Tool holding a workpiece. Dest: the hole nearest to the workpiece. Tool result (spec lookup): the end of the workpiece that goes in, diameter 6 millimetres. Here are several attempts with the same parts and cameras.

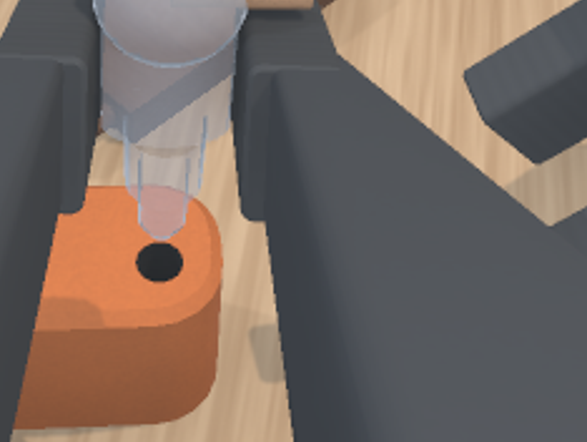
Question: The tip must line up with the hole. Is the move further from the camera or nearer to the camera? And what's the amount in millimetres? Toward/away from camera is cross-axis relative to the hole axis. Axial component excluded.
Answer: Further, 8 mm
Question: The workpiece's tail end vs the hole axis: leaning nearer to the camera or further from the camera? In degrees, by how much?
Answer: Nearer, 3 degrees
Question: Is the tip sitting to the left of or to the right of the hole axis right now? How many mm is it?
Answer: 0 mm
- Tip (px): x=161, y=229
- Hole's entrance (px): x=159, y=262

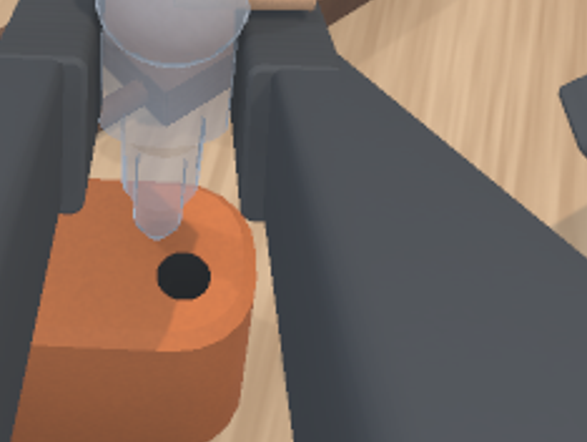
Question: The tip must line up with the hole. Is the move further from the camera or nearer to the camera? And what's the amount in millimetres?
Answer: Nearer, 6 mm
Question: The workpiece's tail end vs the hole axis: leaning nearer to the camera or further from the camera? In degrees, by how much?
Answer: 0 degrees
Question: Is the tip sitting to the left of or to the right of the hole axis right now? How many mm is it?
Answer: Left, 4 mm
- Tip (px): x=156, y=229
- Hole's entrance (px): x=183, y=276
